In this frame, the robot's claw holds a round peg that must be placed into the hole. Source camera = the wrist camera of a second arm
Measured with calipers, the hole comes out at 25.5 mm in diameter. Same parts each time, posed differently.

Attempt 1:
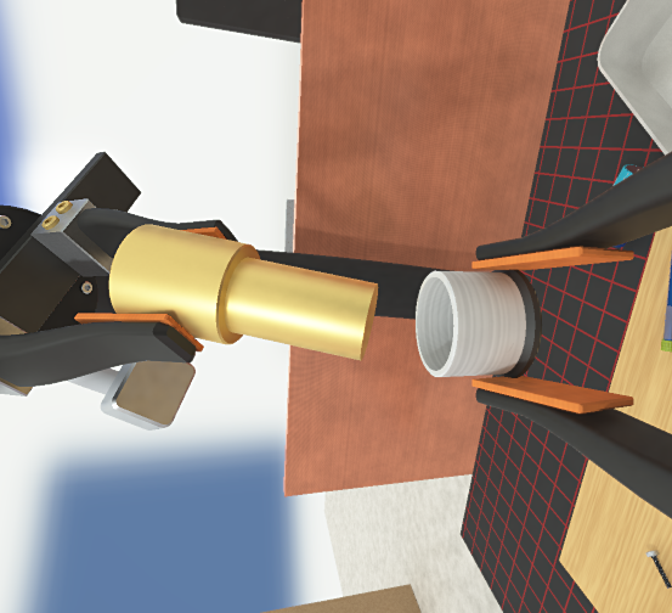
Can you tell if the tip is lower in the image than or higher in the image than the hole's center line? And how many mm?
Higher, 1 mm

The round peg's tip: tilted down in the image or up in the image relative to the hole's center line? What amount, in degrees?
Down, 12 degrees

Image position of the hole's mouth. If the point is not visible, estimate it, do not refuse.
(433, 323)

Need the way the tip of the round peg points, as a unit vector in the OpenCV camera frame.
[0.98, 0.20, -0.08]

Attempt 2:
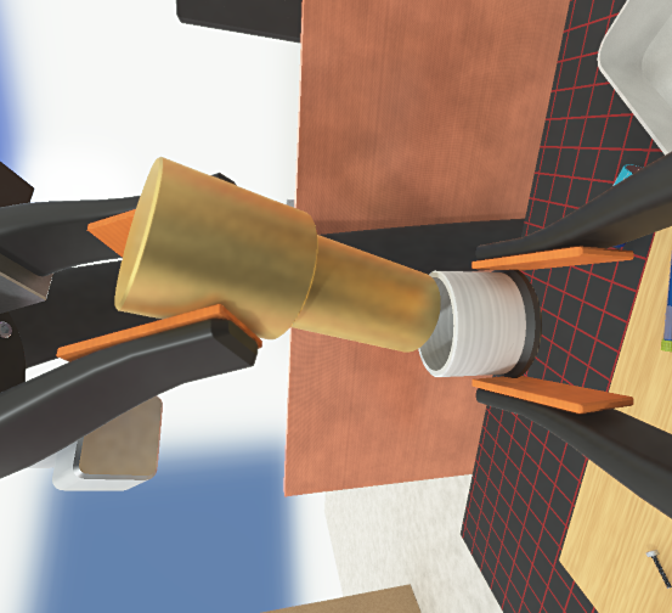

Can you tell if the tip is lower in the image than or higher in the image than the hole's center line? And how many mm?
Higher, 3 mm

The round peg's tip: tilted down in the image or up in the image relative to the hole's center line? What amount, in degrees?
Down, 12 degrees

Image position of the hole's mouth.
(433, 323)

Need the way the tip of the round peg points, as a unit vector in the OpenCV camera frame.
[0.80, 0.22, 0.56]

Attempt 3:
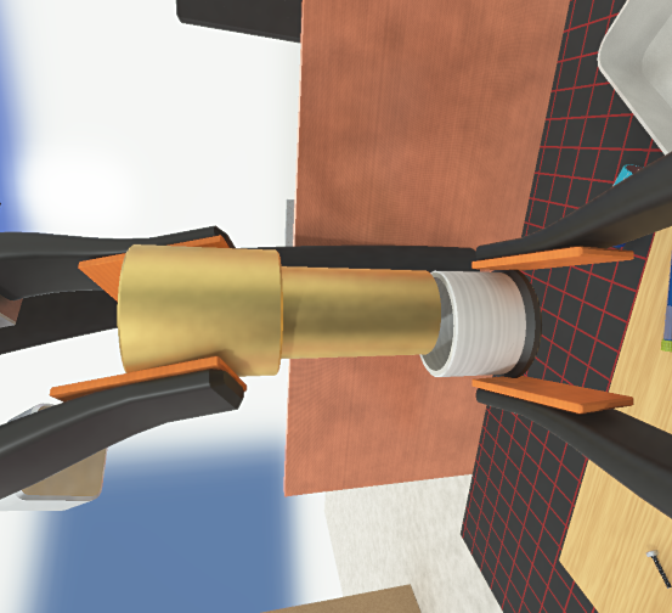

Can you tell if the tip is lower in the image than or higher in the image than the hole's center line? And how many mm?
Higher, 3 mm

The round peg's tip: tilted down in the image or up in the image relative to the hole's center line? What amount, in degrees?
0 degrees

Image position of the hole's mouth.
(433, 323)

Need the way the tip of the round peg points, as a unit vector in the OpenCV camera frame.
[0.95, 0.00, 0.30]

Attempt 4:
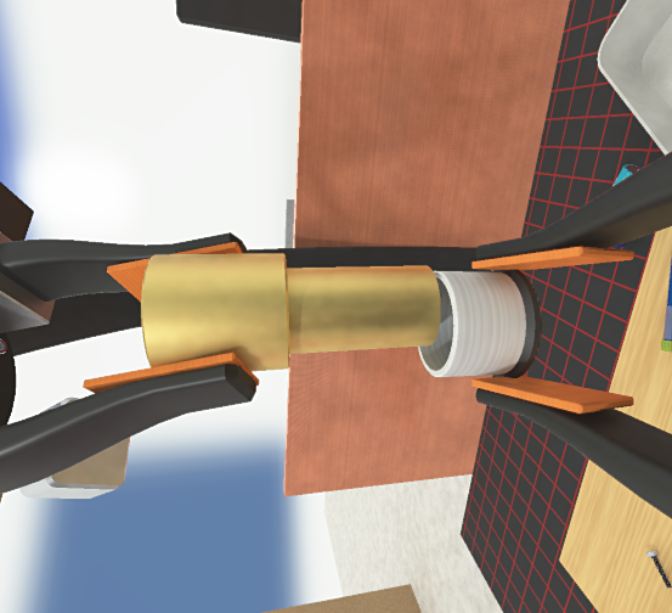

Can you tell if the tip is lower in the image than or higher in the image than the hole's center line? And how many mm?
Higher, 5 mm

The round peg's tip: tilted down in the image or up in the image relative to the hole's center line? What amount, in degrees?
Up, 2 degrees

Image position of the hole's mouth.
(433, 323)

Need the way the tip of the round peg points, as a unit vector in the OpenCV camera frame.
[0.97, -0.04, 0.22]

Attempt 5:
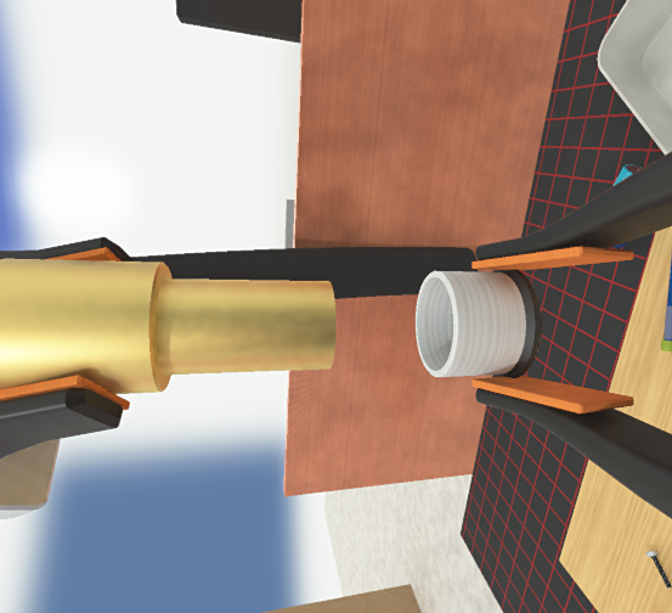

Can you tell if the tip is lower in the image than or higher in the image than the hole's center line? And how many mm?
0 mm

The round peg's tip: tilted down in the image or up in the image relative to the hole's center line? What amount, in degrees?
0 degrees

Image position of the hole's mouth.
(433, 323)

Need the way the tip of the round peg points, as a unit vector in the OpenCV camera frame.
[0.96, 0.00, 0.27]

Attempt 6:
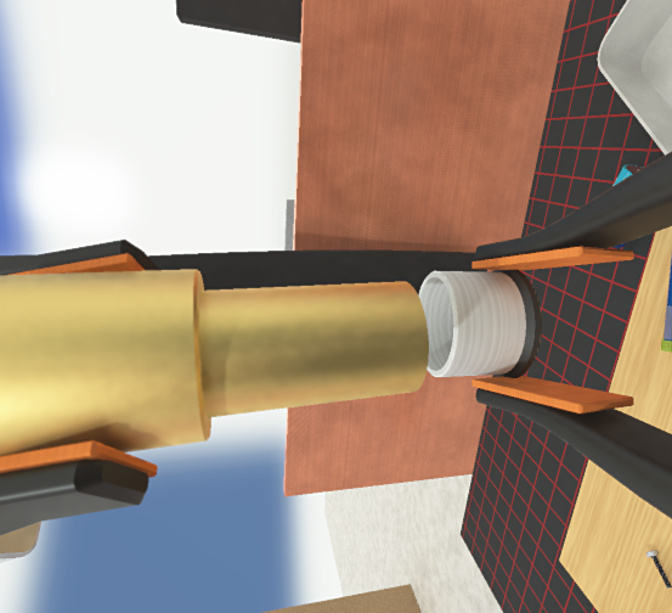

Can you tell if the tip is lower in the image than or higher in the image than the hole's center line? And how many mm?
Lower, 3 mm

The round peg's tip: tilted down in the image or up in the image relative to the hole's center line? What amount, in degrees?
Up, 4 degrees

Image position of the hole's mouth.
(433, 323)

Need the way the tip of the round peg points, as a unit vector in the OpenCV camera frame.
[0.95, -0.06, 0.30]

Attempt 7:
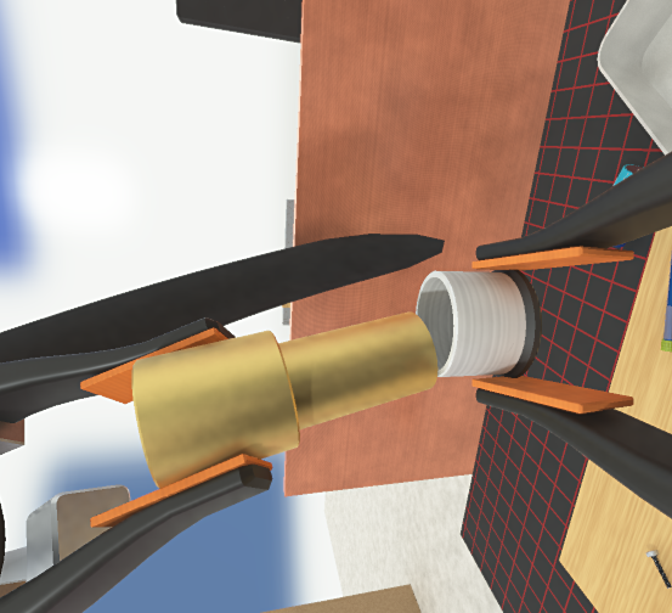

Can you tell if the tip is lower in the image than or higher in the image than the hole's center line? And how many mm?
Lower, 7 mm

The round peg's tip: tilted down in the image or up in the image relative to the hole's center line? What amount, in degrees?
Up, 12 degrees

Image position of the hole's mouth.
(433, 323)

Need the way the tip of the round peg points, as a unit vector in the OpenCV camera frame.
[0.91, -0.21, 0.35]
